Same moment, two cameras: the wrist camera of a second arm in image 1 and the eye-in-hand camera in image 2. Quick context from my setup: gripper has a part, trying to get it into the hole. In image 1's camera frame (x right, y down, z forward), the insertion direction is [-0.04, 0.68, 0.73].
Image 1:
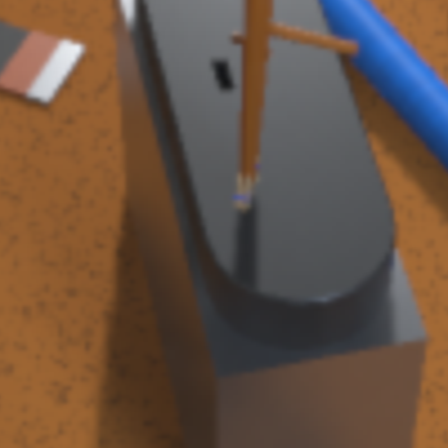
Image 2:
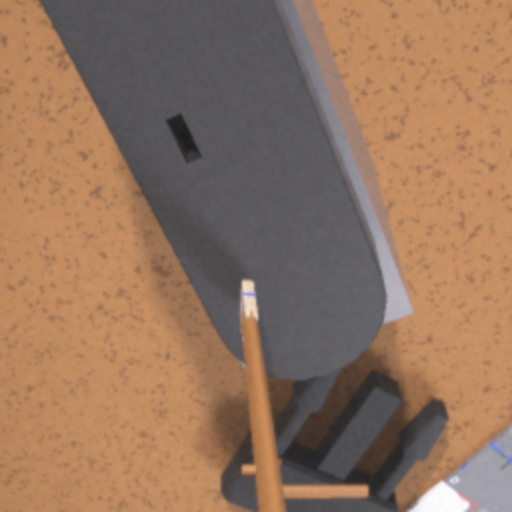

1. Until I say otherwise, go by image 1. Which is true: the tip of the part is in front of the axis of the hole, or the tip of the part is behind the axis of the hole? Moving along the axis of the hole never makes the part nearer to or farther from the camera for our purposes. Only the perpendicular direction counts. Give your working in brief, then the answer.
Image 1: leading end at x=246, y=197, hole at x=223, y=75
Image 2: leading end at x=245, y=292, hole at x=184, y=138
Let g be the gap along the axis, d the offset away from image 1's camera, and s the offset to the right in image 1
s ≈ 2.8 mm
In image 1 it looks -14.5 mm out along the axis: 0.67 g + 0.74 d - 0.01 s = -14.5
In image 2 it looks 17.0 mm out along the axis: 0.35 g - 0.89 d - 0.29 s = 17.0
Solving: g = 0.4 mm, d = -19.9 mm
Final answer: in front
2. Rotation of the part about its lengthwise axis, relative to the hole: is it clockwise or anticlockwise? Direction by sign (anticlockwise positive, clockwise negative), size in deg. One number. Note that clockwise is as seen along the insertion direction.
-28
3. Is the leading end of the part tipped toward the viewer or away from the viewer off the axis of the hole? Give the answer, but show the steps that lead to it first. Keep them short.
If it were straight, the part would be seen about 38° from end-on
It's seen about 30° from end-on
Its back end leans 38 - 30 = 8° toward the viewer, so its leading end points away from the viewer
Final answer: away
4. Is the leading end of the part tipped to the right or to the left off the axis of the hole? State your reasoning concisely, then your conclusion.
Leading end at x=246, y=197
30 mm back along its center line: x=256, y=52
If it were straight, that would be at x=248, y=20
The difference has a component of 7.8 px to the right
At about 9.61 px/mm, that's 7.8 / 9.61 = 0.8 mm
Its back end leans asin(0.8 / 30) = 2° that way, so its leading end points to the left
Final answer: left
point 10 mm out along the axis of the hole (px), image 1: x=222, y=19
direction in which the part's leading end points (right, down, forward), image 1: [-0.07, 0.57, 0.82]
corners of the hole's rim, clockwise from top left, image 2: x=165, y=120, x=181, y=112, x=202, y=157, x=186, y=163
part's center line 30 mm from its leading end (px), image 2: x=266, y=460
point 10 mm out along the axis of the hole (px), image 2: x=181, y=174
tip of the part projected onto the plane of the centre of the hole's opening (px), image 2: x=245, y=290
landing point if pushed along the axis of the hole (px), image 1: x=246, y=199
